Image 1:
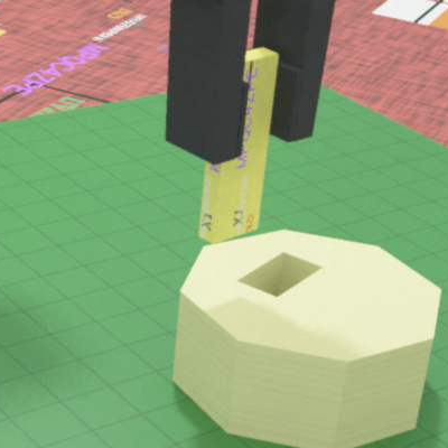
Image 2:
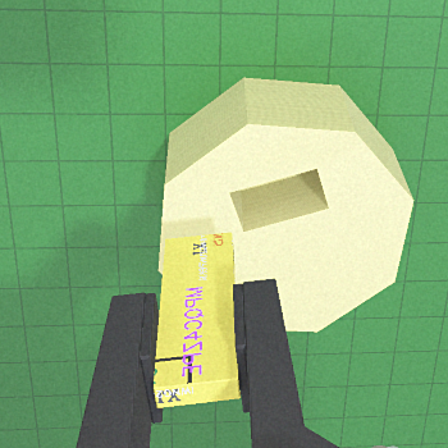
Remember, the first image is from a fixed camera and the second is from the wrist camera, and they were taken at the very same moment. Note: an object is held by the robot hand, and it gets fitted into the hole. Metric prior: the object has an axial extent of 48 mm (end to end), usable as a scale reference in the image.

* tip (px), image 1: (228, 233)
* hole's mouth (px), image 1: (280, 273)
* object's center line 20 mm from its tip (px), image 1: (236, 162)
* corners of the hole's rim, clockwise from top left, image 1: (236, 280), (283, 251), (323, 267), (277, 297)
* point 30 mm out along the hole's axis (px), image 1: (293, 173)
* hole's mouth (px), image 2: (279, 200)
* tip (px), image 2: (200, 243)
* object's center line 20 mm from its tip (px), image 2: (199, 297)
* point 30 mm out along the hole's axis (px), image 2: (289, 271)
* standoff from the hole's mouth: 18 mm
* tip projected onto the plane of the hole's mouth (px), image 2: (200, 203)
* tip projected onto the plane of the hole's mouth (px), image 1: (221, 292)
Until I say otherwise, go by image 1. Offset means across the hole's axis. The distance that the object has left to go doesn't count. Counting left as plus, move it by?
-15 mm
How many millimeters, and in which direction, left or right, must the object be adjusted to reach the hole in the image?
15 mm, right
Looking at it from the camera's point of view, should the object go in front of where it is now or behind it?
behind
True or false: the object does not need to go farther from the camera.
False
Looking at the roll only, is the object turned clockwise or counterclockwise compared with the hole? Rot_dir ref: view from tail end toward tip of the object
clockwise
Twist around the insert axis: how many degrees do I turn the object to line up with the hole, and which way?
12°, counterclockwise
